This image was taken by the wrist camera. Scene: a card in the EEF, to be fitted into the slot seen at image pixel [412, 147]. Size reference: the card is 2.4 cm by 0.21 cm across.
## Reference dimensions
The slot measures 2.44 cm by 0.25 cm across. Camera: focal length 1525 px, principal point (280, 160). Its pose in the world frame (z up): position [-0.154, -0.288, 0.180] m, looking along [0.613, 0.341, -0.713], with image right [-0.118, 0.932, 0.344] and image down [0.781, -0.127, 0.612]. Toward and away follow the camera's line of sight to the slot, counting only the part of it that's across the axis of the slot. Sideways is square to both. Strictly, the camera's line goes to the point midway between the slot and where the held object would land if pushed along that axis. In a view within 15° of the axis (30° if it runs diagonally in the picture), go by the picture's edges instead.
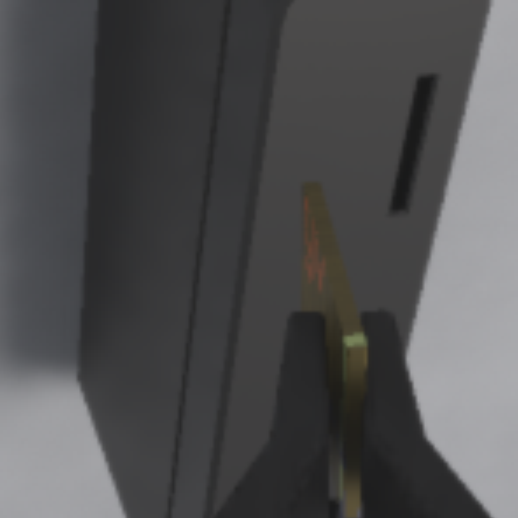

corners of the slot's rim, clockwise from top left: (419, 78), (436, 76), (406, 212), (390, 214)
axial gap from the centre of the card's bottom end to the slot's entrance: 22.6 mm
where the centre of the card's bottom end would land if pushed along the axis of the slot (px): (249, 151)
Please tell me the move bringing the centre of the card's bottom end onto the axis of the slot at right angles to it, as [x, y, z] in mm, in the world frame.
[3.3, 24.9, 0.0]
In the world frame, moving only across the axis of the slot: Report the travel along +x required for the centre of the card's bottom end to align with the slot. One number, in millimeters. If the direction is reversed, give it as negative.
3.3
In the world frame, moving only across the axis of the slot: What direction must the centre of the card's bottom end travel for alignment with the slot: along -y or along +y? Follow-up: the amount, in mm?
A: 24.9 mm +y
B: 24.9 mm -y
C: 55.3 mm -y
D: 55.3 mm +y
A
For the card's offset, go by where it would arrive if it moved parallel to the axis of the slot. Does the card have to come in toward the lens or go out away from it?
out
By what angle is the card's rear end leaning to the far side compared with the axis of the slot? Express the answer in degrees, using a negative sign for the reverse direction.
-13
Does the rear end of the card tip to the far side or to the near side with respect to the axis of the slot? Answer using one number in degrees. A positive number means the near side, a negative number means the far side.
13
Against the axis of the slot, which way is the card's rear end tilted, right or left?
left
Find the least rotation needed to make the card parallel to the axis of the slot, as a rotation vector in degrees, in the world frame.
[-13, 7, 0]
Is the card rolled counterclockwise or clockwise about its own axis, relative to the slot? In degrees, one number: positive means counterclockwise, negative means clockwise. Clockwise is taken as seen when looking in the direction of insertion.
5
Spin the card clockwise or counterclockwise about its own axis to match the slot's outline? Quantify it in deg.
5 degrees clockwise
